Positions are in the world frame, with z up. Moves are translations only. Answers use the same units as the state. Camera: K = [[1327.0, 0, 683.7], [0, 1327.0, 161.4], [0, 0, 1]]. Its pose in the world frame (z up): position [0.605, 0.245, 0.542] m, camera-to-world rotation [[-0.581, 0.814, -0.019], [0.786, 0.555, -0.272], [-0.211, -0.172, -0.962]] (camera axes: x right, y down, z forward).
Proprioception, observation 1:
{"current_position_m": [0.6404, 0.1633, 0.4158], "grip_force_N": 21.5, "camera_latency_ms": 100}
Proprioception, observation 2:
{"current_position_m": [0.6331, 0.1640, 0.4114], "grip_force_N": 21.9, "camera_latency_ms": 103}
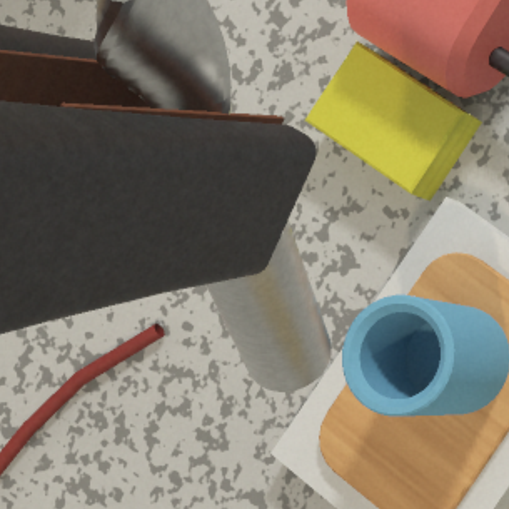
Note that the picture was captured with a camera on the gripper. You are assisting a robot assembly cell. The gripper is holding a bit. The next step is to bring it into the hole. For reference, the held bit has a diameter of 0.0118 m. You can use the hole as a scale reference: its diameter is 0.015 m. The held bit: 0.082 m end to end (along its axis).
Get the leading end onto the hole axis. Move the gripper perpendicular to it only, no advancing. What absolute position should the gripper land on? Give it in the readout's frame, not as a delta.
[0.6333, 0.1610, 0.4114]
